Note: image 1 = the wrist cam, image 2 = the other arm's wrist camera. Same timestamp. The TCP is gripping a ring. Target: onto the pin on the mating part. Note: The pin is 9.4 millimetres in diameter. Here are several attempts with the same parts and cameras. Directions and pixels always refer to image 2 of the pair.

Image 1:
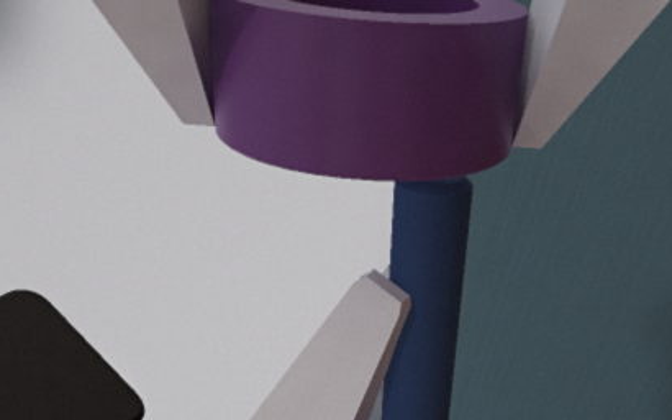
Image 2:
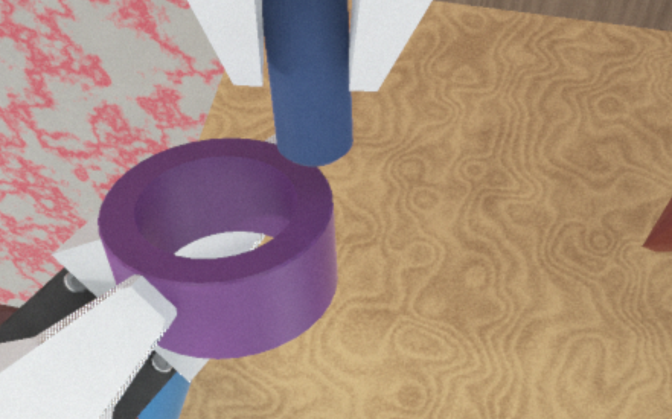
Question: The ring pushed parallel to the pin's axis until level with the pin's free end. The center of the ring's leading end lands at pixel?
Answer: x=207, y=162

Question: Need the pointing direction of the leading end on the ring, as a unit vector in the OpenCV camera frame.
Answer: [-0.02, -0.62, -0.79]

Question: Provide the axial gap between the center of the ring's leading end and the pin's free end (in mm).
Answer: 6.2 mm

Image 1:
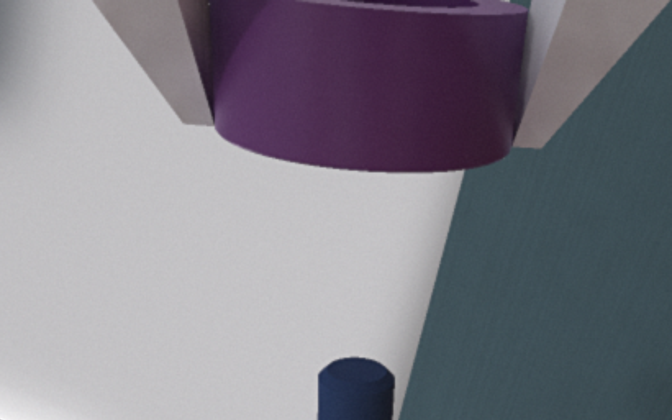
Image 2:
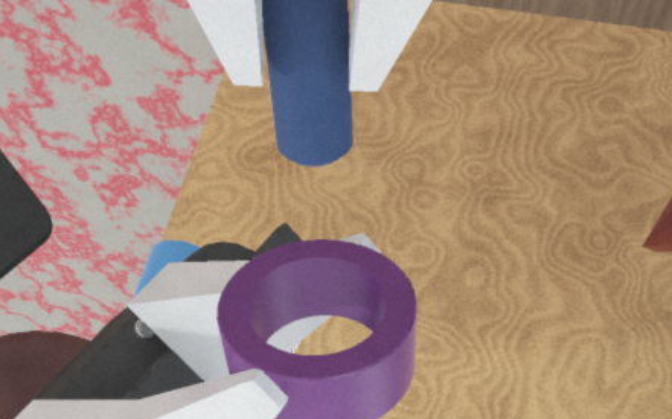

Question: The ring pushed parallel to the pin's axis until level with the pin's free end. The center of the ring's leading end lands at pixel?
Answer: x=302, y=145

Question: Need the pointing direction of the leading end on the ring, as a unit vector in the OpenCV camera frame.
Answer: [-0.02, -0.61, -0.79]

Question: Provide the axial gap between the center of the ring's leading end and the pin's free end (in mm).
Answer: 27.2 mm

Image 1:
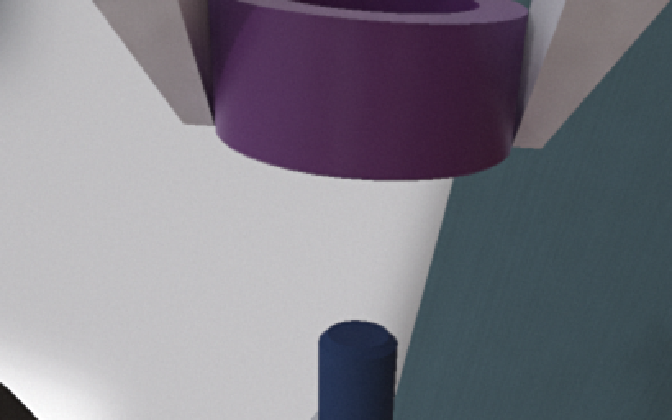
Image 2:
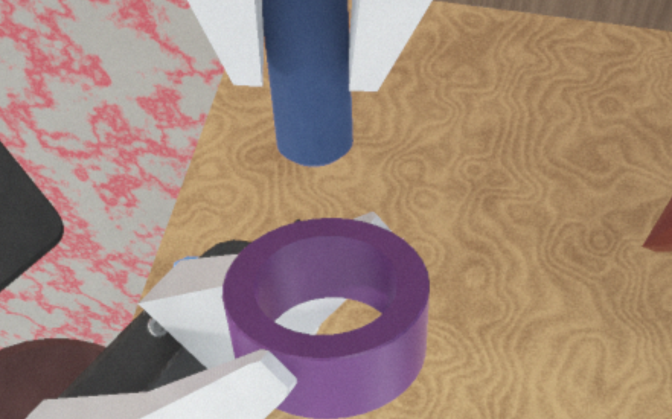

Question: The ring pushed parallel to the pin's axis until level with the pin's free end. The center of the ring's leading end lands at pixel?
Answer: x=315, y=149

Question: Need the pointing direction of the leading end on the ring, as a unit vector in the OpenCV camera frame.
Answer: [-0.02, -0.62, -0.79]

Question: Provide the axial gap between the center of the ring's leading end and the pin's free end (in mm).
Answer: 22.2 mm
